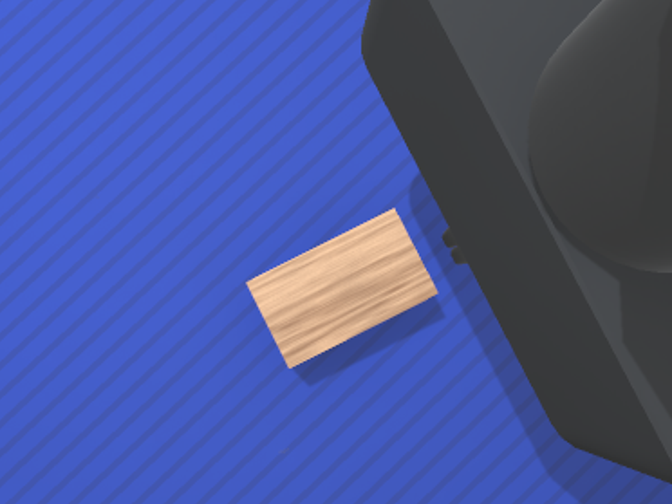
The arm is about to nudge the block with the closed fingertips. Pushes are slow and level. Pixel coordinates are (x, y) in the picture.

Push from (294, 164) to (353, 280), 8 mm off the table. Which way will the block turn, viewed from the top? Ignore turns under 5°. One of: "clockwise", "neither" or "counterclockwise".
clockwise
